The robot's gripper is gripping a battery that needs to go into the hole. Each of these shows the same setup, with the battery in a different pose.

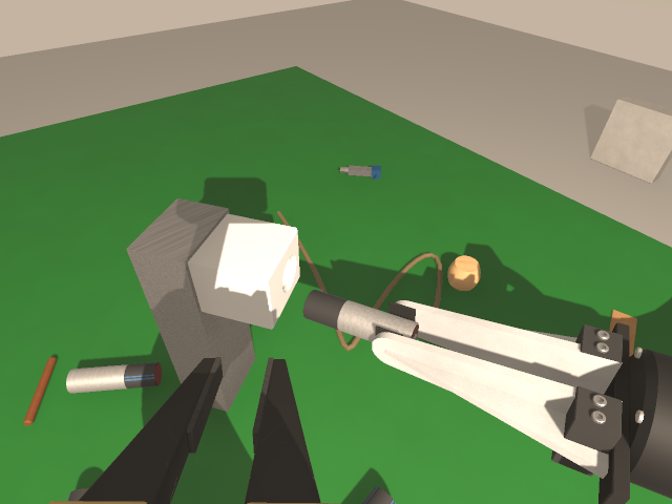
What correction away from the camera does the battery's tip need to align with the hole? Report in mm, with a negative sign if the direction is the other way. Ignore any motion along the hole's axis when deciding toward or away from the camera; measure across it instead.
-12
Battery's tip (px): (310, 303)
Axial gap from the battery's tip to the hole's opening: 14 mm

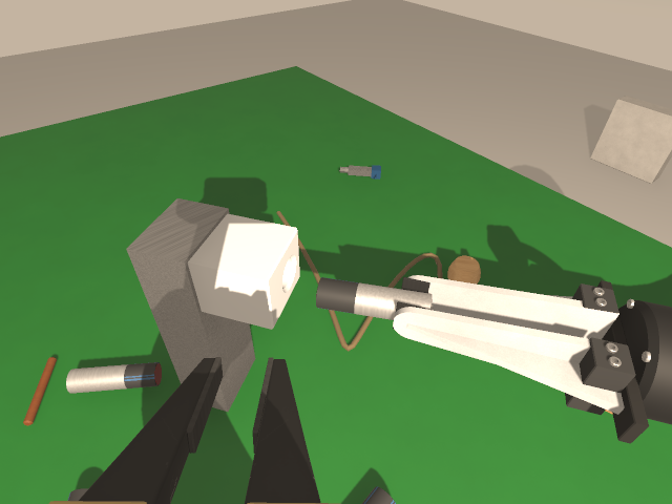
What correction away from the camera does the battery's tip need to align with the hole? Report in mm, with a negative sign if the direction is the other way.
-8
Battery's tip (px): (319, 292)
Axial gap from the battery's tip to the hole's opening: 18 mm
